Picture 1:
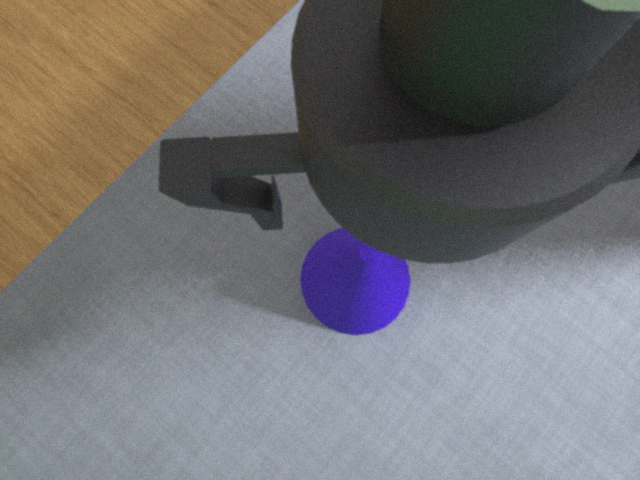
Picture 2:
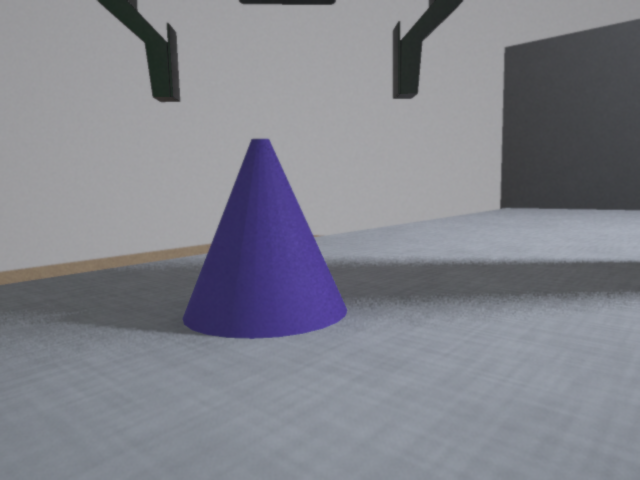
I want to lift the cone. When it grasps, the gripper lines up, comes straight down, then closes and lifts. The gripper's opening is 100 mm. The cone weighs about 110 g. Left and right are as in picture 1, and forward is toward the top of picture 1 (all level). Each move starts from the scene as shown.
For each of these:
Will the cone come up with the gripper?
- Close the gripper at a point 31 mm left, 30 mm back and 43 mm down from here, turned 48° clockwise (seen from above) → No
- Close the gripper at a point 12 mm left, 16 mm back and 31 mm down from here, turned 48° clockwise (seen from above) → Yes
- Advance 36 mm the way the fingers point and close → No
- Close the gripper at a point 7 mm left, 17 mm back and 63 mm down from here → Yes
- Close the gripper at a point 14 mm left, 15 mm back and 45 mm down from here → Yes
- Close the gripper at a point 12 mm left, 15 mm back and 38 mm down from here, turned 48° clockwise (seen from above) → Yes
